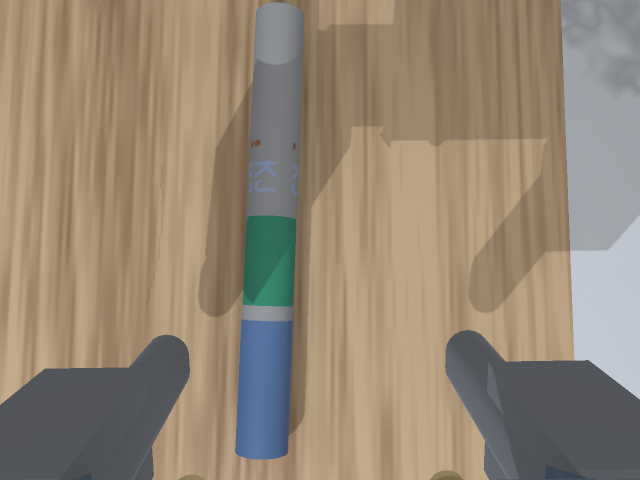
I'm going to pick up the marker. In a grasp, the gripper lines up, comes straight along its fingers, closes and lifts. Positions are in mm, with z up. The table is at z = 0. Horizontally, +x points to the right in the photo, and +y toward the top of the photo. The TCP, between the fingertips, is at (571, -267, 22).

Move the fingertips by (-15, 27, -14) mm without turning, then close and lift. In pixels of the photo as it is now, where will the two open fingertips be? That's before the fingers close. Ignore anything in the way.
(156, 269) and (386, 266)

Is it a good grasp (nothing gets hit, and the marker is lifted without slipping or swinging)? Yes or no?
Yes

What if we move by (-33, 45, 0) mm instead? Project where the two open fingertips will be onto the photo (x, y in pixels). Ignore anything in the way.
(79, 204) and (328, 201)

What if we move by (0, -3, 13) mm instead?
(177, 382) and (457, 378)

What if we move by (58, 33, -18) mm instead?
(382, 250) and (605, 247)
